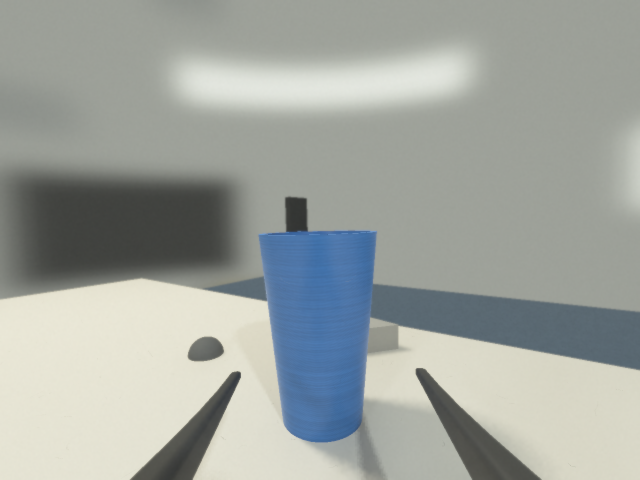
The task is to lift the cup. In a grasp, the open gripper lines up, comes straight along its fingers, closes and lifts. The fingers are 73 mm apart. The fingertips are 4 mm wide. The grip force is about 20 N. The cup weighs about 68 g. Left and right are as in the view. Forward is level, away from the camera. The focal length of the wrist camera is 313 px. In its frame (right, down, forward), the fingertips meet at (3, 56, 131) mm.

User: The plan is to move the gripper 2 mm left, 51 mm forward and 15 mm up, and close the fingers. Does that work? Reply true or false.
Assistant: true

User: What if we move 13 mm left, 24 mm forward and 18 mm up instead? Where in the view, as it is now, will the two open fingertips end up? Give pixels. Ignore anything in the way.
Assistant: (225, 316) and (373, 313)

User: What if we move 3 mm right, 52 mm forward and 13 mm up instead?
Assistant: (267, 310) and (393, 307)
